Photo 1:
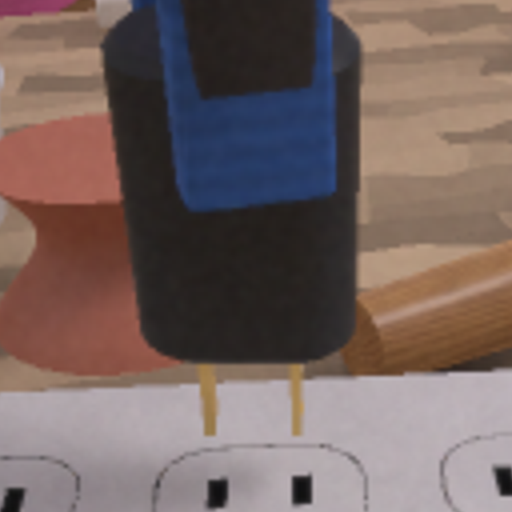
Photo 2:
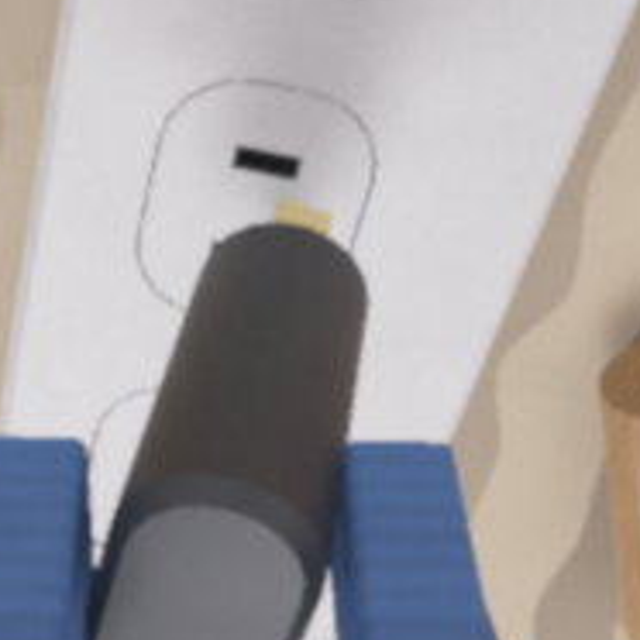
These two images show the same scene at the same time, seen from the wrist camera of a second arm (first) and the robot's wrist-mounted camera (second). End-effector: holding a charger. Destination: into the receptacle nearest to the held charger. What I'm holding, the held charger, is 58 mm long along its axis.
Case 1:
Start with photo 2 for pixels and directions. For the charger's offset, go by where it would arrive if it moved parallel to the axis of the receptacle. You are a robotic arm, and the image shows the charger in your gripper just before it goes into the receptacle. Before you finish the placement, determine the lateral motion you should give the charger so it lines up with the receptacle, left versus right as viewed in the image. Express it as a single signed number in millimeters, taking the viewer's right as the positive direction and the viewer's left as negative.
-4 mm
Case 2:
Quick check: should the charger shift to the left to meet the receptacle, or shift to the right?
It should shift to the left.
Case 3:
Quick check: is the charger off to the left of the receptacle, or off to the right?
It's off to the right.
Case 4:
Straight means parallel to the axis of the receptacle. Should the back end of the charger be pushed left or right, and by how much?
Right, 9°
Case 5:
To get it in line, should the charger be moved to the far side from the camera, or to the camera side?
To the camera side, 1 mm.
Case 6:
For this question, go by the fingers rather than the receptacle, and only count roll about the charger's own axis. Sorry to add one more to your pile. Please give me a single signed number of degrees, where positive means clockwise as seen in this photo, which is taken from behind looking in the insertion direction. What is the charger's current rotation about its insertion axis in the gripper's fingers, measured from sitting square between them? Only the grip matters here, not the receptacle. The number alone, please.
14
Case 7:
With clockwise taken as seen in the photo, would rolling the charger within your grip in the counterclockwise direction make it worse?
No
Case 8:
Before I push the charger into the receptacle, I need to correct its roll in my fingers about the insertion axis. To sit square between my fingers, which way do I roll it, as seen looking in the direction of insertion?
Counterclockwise
